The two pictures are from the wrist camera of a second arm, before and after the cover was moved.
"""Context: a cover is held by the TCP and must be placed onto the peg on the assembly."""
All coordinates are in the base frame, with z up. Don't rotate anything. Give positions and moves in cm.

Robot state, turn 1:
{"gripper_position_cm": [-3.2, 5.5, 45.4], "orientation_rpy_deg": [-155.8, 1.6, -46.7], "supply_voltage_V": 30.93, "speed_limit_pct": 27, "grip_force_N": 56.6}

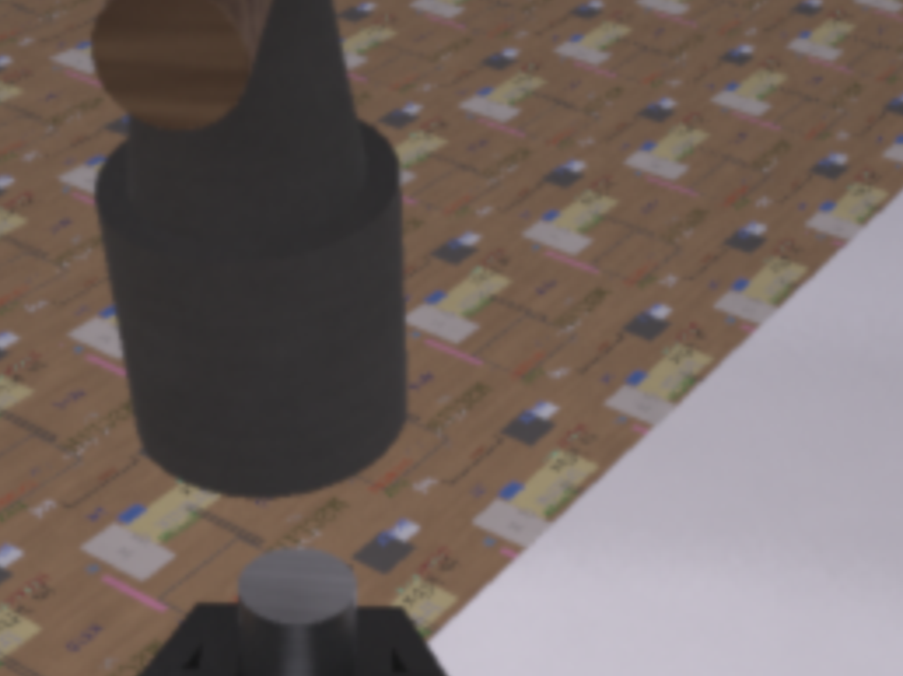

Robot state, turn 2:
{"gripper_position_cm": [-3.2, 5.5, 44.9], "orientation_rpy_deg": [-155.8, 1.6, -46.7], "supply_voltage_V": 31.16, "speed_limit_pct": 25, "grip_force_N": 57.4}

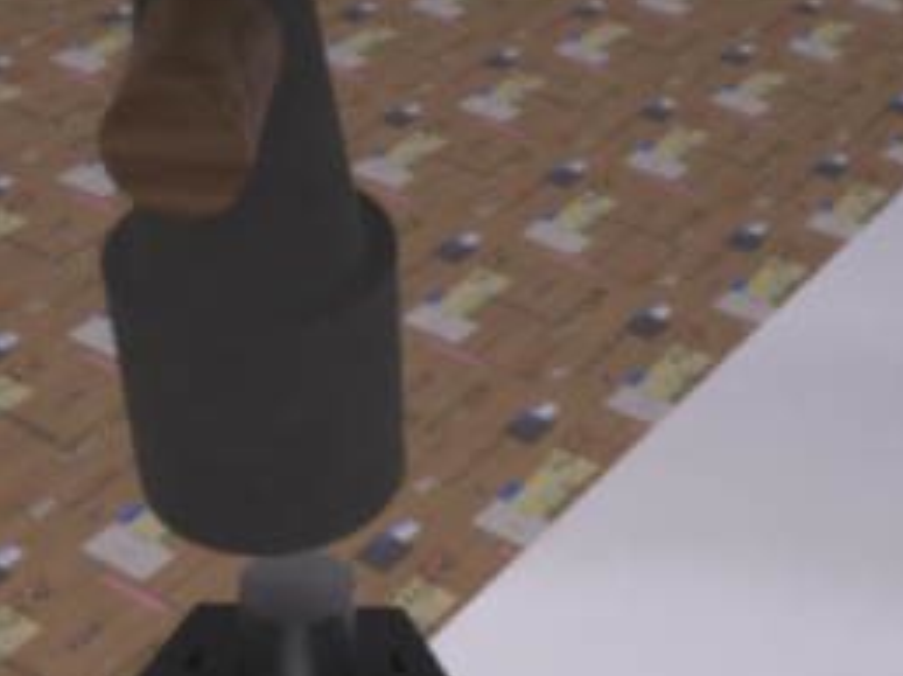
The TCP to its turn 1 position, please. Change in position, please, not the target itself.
[0.0, 0.0, 0.5]
